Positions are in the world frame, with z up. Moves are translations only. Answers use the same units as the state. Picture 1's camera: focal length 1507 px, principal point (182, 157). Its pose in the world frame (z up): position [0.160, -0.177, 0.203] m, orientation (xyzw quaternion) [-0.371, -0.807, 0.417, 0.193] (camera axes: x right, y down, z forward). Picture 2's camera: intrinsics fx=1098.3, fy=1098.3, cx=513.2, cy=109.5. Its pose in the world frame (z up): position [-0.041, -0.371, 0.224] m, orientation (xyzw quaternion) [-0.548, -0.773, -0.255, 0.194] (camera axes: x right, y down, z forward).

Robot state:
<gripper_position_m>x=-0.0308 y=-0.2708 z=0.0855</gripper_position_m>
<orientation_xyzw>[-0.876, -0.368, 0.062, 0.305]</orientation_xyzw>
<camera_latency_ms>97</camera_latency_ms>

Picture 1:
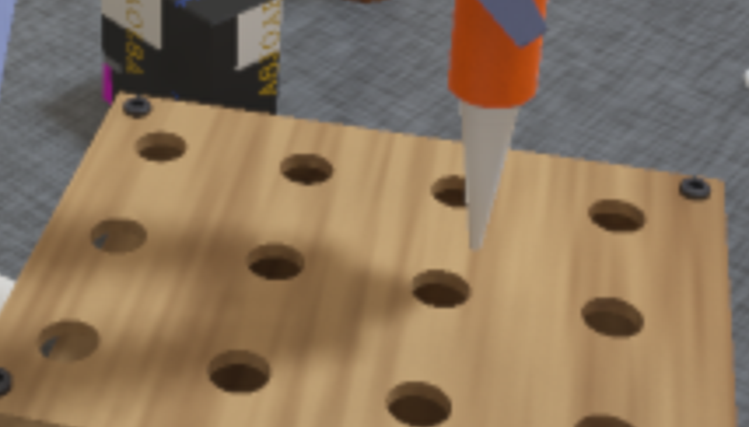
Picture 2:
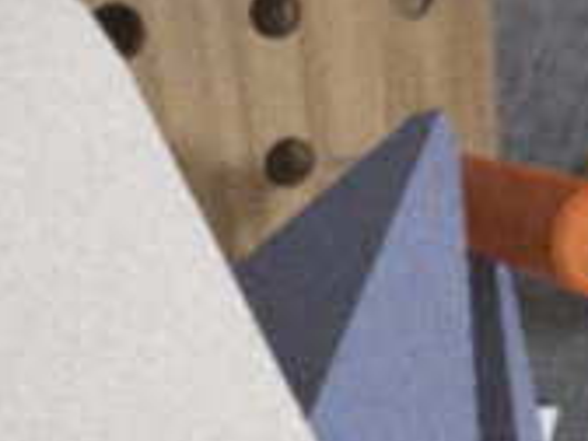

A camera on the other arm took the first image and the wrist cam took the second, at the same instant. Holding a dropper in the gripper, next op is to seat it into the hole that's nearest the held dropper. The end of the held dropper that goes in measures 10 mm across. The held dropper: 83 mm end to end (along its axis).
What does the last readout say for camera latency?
97 ms
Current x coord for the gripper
-0.0308 m
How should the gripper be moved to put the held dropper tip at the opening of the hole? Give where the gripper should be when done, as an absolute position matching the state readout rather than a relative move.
x=-0.0274 y=-0.2745 z=0.0764
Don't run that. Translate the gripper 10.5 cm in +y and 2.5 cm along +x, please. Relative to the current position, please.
x=0.0250 y=0.1050 z=0.0000
